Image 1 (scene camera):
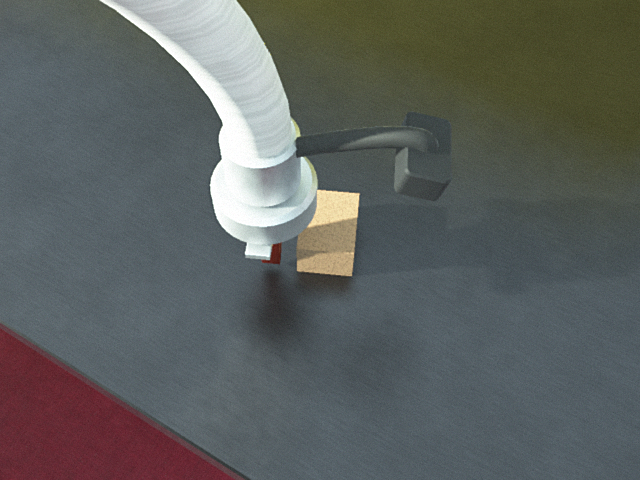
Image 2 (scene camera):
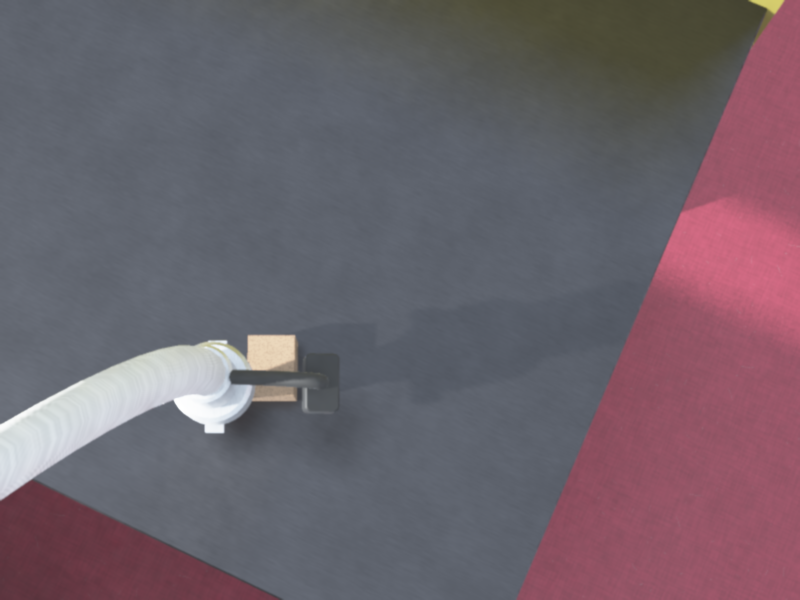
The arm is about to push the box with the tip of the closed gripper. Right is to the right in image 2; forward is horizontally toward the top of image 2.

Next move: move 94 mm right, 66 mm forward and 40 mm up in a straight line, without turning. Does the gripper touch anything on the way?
Yes
